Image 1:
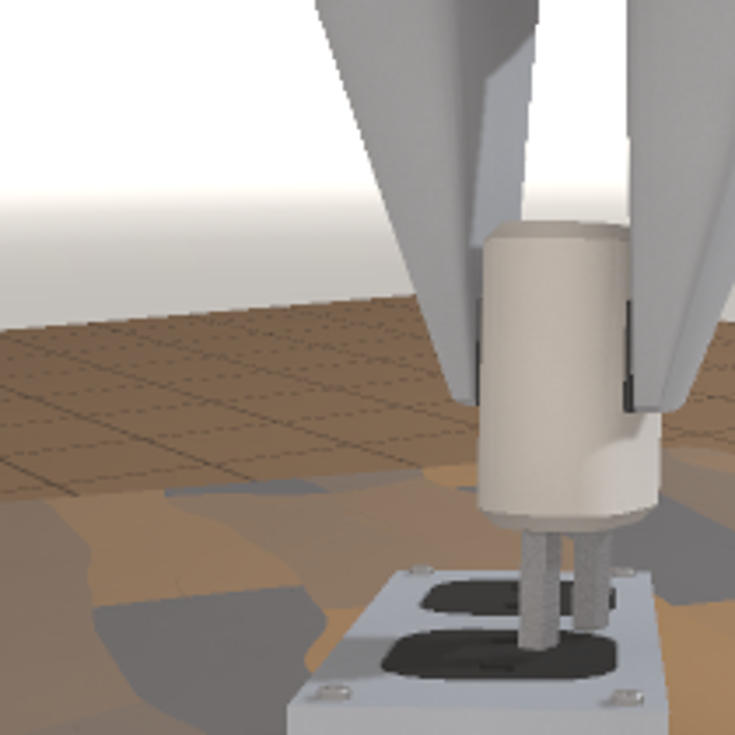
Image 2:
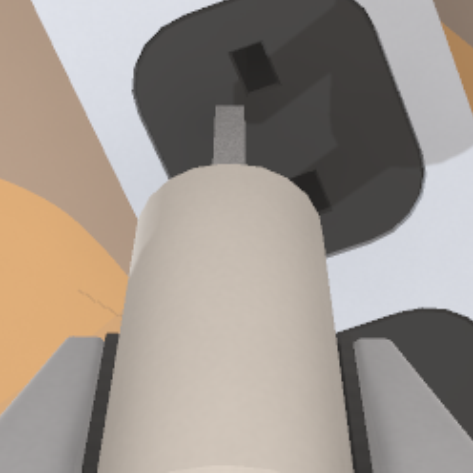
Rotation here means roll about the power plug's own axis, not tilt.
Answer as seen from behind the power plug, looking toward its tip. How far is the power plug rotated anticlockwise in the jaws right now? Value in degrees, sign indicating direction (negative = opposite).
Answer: 2
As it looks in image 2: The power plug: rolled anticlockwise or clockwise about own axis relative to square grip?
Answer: anticlockwise
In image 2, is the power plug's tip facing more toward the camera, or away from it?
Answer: away
